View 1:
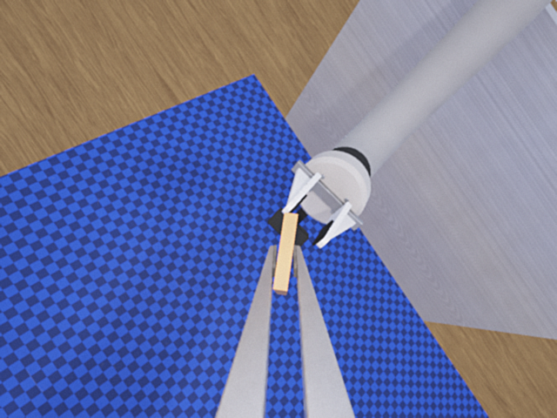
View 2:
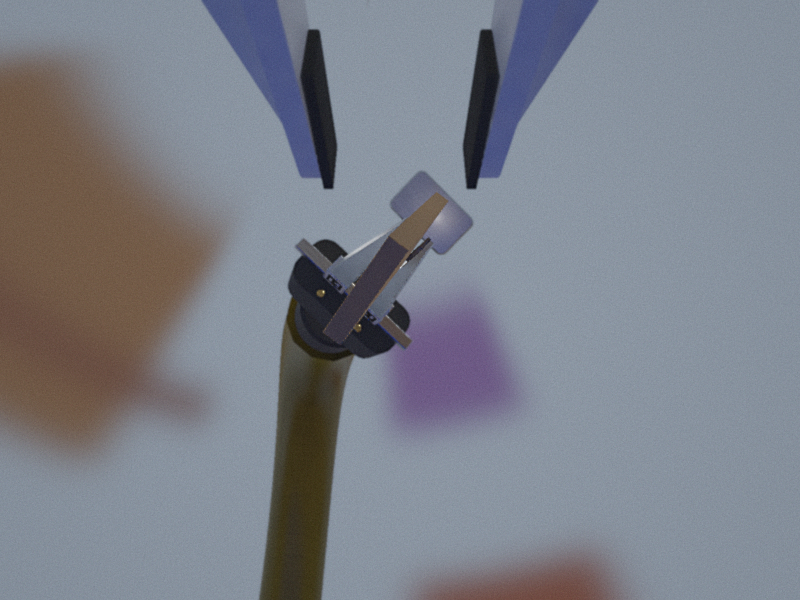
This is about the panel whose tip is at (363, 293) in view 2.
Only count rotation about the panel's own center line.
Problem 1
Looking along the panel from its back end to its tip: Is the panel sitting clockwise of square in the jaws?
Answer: Yes
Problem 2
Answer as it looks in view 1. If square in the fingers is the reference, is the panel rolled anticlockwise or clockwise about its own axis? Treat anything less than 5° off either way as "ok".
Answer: Clockwise
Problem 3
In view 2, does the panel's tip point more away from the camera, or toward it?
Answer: Toward
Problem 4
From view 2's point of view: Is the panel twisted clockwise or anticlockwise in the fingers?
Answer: Anticlockwise
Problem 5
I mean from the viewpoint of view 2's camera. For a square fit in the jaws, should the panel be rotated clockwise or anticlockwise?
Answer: Clockwise
